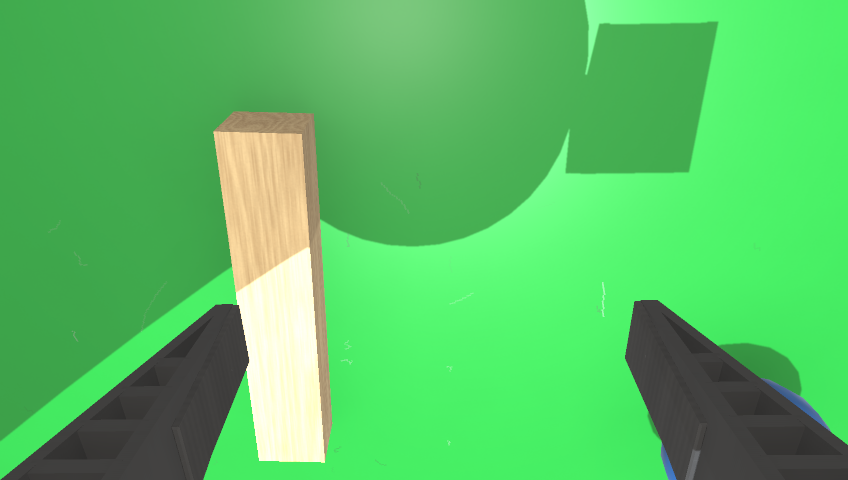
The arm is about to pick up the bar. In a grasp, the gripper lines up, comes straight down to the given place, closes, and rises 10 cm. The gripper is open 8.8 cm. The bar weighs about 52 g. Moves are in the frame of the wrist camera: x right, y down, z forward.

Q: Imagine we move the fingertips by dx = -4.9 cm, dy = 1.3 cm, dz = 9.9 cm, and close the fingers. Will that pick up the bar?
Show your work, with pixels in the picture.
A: Open fingertips: [192, 327] and [417, 325]
Their height above the table: 0.9 cm
Way in: clear.
The fingers overlap it by 1.3 cm from their tips.
Width at the pads: 2.7 cm
Once gripped, the pads press on it head-on.
Weight: about 52 g
Center of mass: [283, 304], 1.2 cm horizontally from the middle of where it's gripped
The pads can hold that.
Answer: Yes
